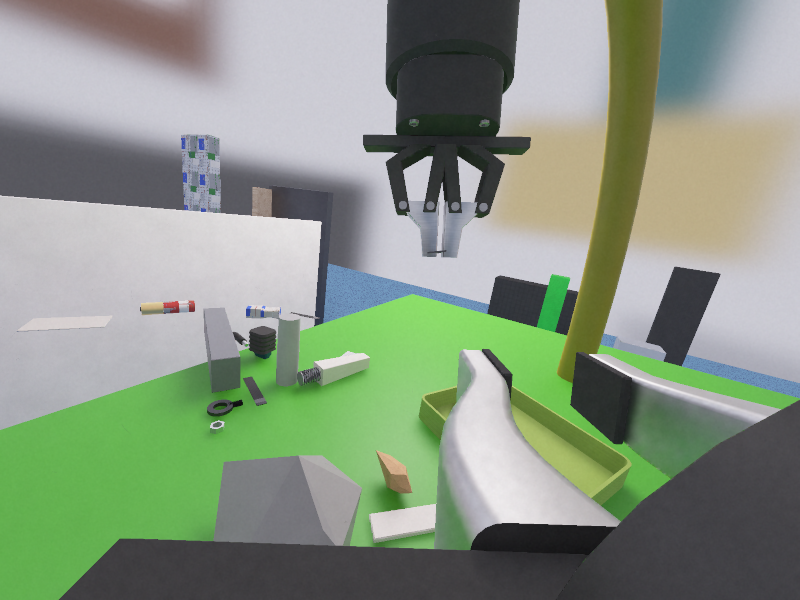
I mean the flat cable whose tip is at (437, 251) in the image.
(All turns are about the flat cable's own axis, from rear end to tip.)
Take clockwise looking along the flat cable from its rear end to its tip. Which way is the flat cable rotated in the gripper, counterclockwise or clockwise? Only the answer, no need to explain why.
Clockwise
